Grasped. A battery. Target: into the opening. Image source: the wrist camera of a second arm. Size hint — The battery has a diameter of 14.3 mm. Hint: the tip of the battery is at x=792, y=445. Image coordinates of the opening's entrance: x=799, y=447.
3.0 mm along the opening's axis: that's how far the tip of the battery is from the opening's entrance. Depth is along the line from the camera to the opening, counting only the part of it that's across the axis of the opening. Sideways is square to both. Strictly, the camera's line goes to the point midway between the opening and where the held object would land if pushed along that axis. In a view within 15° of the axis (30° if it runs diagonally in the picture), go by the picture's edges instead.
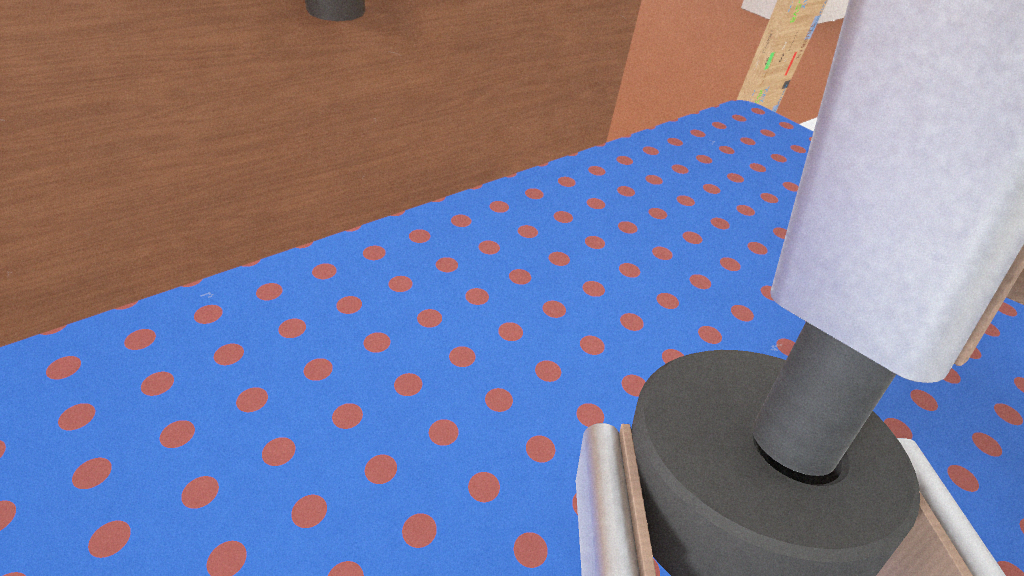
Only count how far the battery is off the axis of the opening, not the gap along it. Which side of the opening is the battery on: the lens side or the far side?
the lens side

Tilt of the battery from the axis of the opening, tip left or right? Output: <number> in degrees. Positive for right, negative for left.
-3

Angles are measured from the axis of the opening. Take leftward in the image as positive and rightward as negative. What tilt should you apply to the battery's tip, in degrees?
-3°

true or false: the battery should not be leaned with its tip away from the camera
false

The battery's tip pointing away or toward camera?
toward

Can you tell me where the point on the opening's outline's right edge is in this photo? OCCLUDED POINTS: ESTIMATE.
x=843, y=469

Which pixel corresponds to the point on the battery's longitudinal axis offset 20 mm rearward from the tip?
x=844, y=356

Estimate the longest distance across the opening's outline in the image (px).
93 px

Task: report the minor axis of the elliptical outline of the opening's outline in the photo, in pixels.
54 px

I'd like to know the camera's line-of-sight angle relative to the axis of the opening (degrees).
48°

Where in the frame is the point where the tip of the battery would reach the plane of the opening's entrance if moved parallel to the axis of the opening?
x=786, y=456
